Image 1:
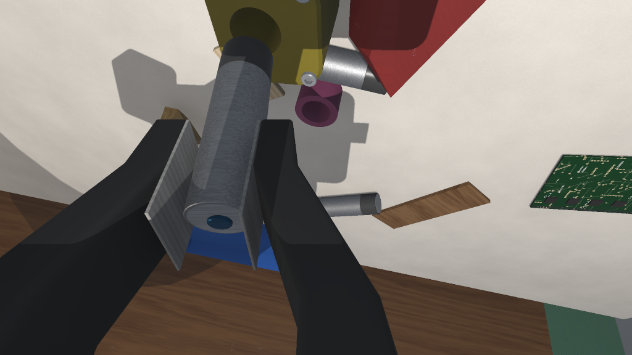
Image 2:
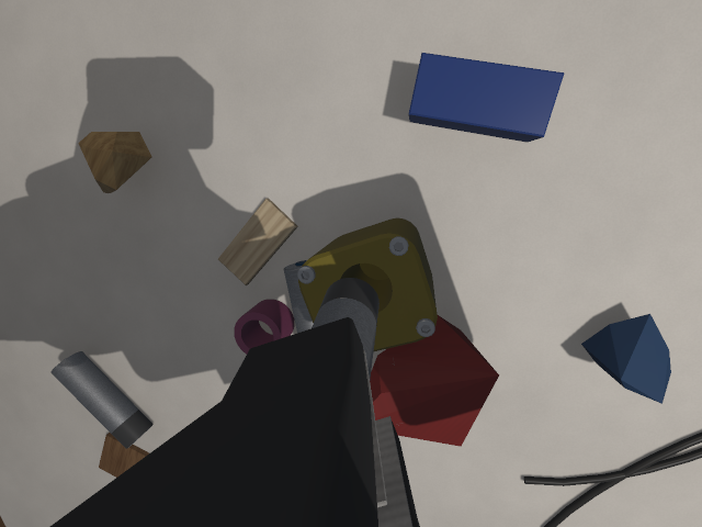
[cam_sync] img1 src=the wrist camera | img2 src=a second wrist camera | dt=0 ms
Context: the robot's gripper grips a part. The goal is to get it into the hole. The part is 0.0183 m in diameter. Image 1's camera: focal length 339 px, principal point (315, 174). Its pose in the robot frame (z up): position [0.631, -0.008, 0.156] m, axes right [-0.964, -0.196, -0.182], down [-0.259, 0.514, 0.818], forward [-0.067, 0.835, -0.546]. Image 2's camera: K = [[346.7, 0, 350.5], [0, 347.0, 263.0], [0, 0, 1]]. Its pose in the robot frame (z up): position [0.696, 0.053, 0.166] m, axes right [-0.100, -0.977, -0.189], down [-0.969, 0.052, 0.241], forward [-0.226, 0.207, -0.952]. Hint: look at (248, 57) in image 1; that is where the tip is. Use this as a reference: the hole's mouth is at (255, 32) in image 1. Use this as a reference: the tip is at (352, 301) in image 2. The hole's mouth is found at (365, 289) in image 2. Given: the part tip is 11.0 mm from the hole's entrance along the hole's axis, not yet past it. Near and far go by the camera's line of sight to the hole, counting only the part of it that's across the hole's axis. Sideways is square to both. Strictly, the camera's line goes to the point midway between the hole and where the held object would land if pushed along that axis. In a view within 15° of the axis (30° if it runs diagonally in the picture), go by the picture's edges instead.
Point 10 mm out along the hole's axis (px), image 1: (247, 49)
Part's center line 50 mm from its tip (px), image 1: (228, 171)
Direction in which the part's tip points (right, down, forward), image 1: [0.00, -0.83, 0.55]
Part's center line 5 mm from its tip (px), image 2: (349, 309)
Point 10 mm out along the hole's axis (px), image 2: (360, 298)
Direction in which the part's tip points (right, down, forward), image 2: [0.14, -0.41, 0.90]
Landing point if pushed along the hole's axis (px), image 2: (357, 291)
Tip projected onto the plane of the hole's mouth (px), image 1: (256, 39)
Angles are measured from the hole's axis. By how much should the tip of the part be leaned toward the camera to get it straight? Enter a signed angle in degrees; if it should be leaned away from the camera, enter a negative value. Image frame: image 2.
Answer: -8°
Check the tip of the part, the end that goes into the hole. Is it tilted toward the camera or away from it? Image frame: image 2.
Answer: Toward the camera
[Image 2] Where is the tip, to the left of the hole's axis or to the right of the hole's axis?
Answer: Left
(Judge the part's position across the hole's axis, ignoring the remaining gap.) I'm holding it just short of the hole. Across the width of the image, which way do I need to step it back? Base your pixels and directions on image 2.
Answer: To the right.
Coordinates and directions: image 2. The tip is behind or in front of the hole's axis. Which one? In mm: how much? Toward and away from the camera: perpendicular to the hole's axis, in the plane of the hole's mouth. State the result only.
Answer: Behind, 1.9 mm
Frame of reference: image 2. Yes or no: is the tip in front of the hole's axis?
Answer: No
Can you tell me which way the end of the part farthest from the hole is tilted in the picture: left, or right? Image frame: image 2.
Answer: Right
